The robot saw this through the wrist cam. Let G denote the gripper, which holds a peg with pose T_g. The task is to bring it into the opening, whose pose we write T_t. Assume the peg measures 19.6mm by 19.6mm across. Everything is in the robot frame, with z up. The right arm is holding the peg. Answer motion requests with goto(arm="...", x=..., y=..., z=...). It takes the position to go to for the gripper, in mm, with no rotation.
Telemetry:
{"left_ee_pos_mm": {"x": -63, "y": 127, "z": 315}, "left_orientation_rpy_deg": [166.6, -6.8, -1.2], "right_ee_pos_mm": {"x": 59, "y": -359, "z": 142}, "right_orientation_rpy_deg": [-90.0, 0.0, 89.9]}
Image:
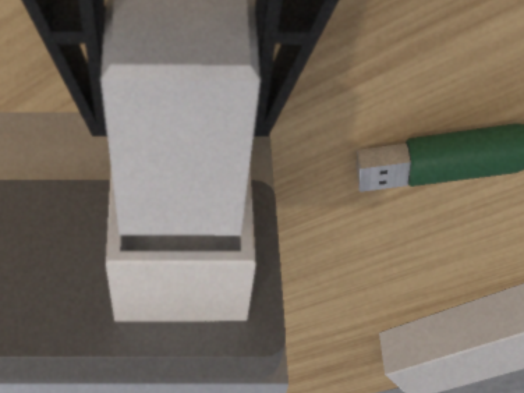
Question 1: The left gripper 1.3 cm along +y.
goto(arm="left", x=-63, y=140, z=315)
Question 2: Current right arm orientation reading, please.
[-90.0, 0.0, 89.9]
